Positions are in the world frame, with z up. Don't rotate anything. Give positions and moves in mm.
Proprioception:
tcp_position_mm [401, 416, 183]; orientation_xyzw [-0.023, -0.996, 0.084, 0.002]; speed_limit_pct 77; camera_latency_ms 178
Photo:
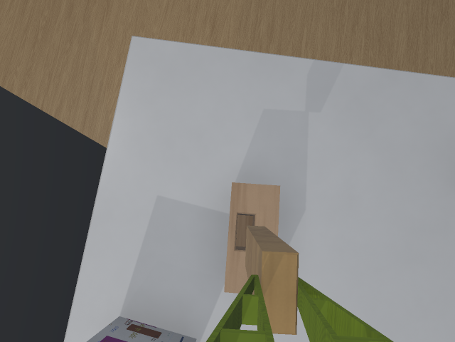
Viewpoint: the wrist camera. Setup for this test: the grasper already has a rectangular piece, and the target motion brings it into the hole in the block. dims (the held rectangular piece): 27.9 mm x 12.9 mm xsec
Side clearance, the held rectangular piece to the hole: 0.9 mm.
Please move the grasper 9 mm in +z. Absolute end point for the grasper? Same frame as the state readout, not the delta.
[401, 416, 192]
